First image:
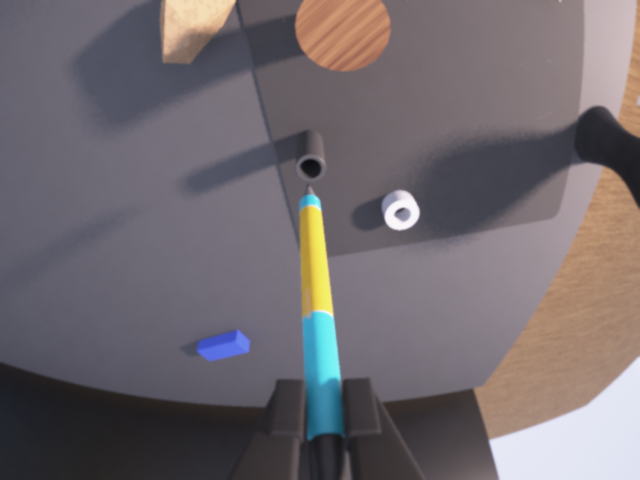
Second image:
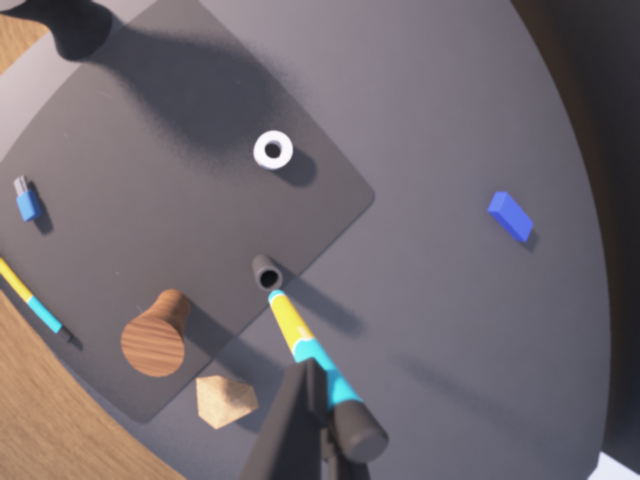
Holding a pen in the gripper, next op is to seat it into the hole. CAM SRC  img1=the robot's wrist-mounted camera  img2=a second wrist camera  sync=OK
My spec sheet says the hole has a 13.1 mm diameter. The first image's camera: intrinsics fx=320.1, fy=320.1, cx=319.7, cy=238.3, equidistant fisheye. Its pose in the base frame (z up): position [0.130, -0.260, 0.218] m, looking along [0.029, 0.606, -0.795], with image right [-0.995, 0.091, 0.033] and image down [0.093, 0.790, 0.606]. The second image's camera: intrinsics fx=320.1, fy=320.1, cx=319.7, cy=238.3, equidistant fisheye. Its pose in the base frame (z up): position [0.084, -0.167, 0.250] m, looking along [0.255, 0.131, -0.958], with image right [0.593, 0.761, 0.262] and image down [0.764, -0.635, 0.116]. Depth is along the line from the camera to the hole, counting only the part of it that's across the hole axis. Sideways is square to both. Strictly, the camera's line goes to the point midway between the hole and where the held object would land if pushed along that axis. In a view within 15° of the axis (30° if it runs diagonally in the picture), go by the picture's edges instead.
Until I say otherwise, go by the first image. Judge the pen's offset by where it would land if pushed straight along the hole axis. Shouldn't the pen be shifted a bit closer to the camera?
No
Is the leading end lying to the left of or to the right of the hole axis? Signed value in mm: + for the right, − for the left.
-1.3
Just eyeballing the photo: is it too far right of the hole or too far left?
It's too far left.
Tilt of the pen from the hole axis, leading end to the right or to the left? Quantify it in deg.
left, 2 degrees
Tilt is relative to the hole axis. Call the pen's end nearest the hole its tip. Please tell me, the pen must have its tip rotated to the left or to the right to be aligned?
To the right.
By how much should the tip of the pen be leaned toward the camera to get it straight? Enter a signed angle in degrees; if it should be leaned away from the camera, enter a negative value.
-2°
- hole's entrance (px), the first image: (310, 168)
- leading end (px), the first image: (308, 184)
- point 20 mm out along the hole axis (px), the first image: (310, 184)
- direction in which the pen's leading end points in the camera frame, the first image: [-0.06, -0.63, 0.78]
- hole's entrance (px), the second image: (269, 279)
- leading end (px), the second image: (273, 290)
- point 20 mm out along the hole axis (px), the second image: (273, 287)
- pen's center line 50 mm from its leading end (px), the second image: (288, 317)
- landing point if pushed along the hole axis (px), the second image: (269, 281)
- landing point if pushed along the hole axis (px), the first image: (308, 167)
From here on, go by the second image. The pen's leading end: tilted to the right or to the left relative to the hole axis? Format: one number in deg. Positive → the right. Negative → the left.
-1
